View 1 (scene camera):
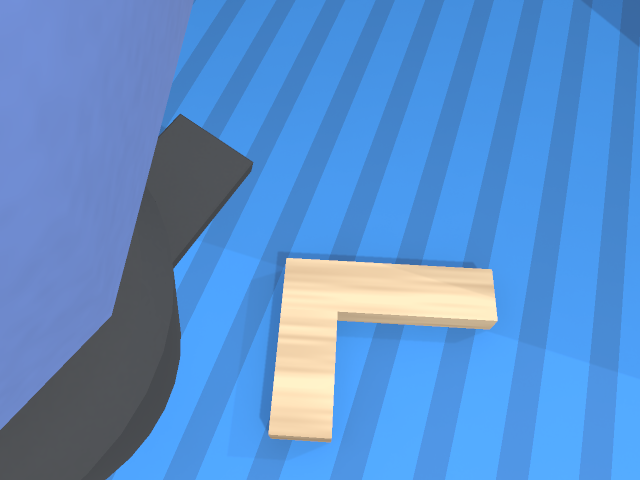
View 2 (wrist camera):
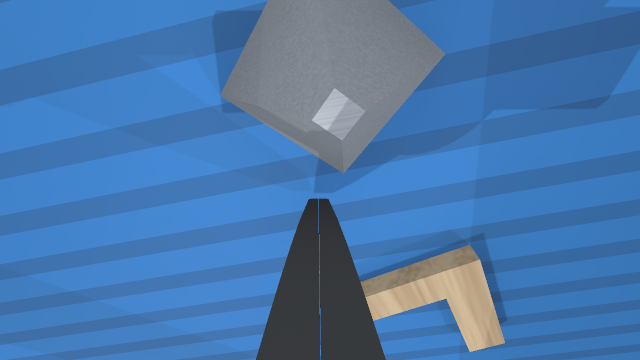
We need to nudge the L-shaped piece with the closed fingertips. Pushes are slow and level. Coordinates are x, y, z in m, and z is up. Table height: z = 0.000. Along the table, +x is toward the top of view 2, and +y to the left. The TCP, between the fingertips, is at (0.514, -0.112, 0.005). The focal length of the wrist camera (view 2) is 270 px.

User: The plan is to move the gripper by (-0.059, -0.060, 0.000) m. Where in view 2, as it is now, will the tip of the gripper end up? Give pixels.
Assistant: (430, 289)

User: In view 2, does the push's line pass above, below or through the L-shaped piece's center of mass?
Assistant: Through it

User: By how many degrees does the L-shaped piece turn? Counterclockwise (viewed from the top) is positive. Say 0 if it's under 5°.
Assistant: 0

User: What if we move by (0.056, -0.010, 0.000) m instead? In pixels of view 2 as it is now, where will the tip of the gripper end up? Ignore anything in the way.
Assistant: (348, 61)
